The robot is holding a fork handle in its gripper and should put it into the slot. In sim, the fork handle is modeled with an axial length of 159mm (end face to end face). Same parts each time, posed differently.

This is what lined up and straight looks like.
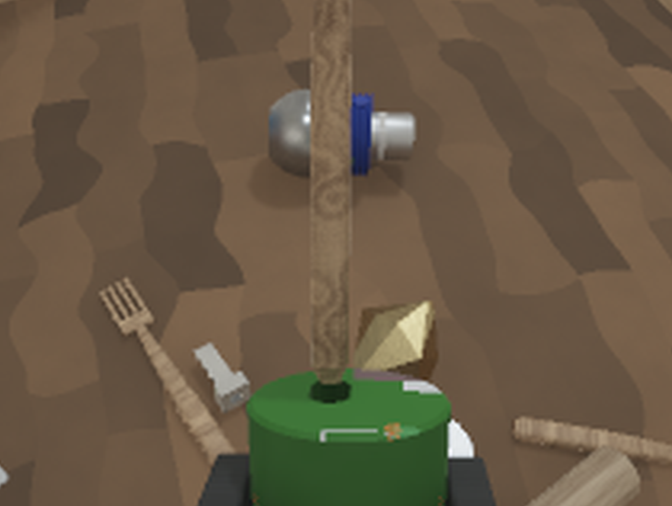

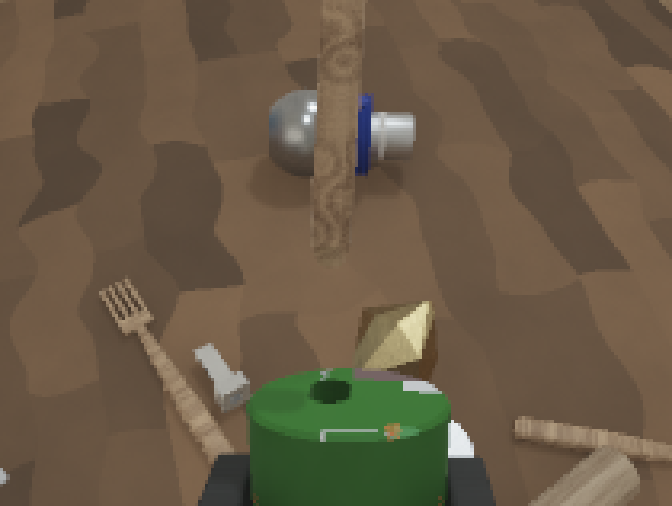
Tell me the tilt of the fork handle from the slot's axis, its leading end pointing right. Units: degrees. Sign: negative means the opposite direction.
-2
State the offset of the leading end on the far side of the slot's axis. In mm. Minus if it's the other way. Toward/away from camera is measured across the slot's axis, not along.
-7.0
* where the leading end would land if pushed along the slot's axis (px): (330, 402)

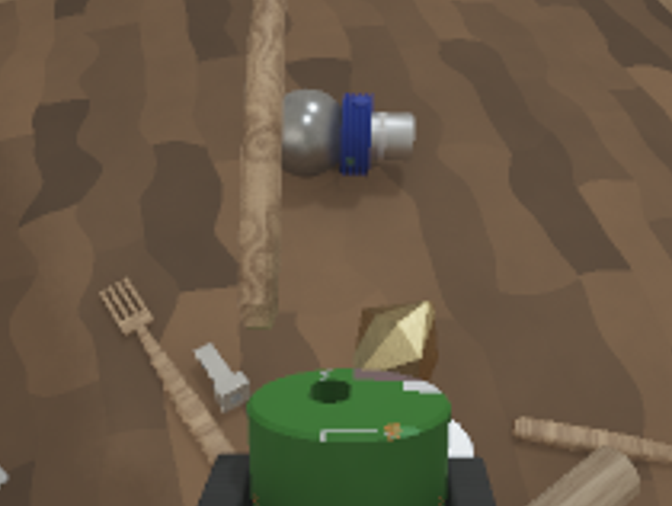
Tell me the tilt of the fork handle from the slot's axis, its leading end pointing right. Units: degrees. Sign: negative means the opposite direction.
-1
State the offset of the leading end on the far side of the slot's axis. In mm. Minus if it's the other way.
2.0
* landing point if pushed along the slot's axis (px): (260, 389)

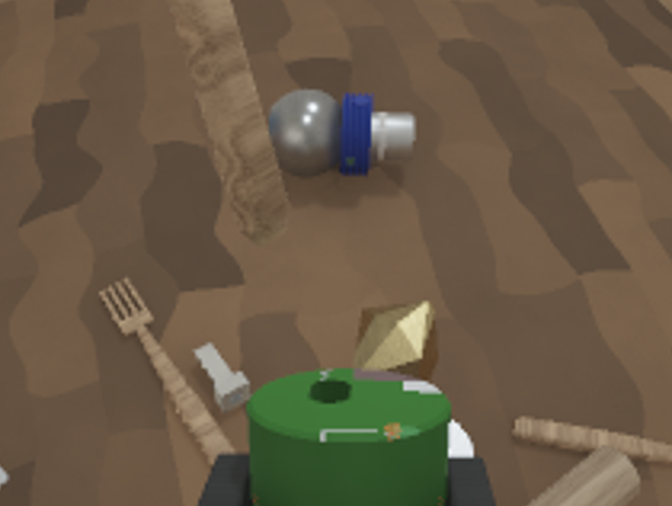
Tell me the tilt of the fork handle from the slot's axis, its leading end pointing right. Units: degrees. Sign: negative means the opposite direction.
15
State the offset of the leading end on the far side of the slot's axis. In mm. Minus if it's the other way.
8.0
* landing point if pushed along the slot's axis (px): (274, 379)

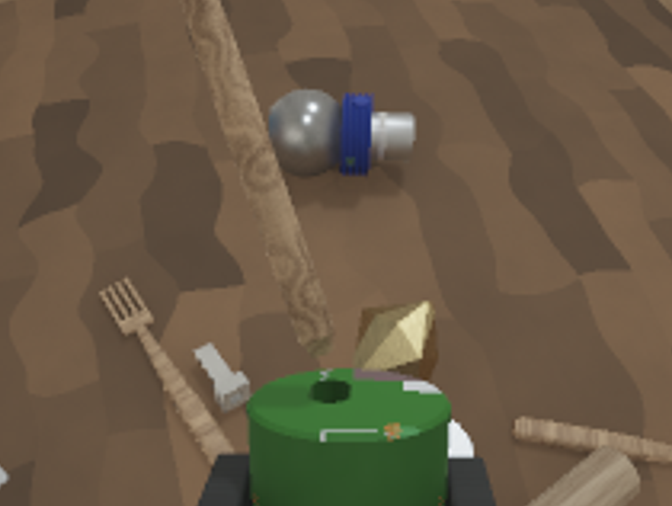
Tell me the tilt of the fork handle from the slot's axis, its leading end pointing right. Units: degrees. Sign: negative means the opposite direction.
19
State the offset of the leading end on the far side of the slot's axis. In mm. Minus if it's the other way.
-3.7
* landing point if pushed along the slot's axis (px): (322, 397)

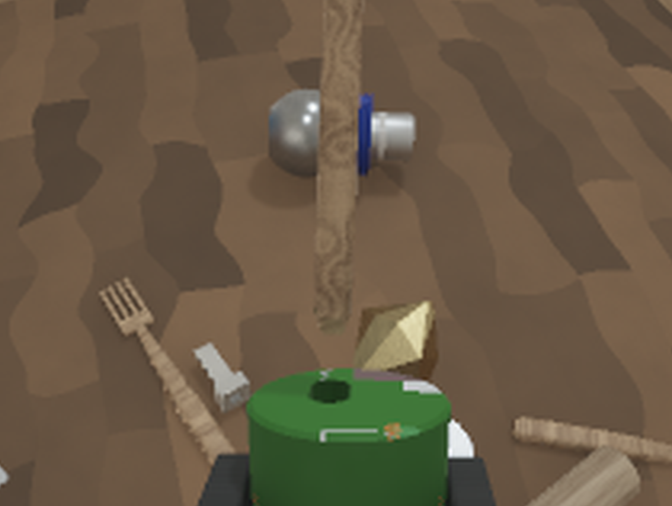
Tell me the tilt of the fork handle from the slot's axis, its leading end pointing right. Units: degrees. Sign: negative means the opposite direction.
-1
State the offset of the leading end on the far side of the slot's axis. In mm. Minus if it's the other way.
2.7
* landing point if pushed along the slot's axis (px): (333, 386)

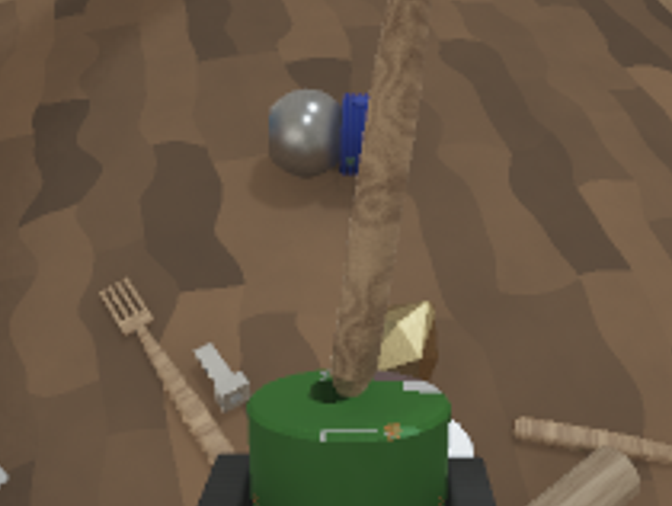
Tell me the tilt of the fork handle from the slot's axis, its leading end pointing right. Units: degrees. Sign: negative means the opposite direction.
-8
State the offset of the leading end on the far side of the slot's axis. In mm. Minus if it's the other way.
-5.3
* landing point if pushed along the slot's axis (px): (351, 399)

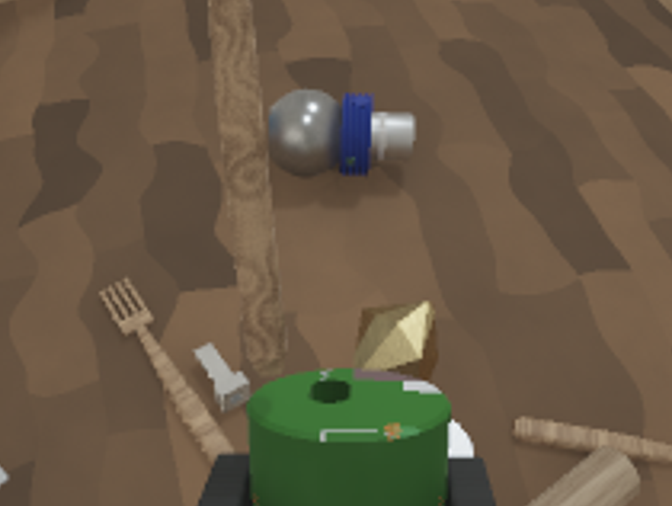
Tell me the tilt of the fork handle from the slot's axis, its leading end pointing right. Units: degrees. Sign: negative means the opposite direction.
5
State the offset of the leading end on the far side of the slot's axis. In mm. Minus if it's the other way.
-9.3
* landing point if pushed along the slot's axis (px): (271, 408)
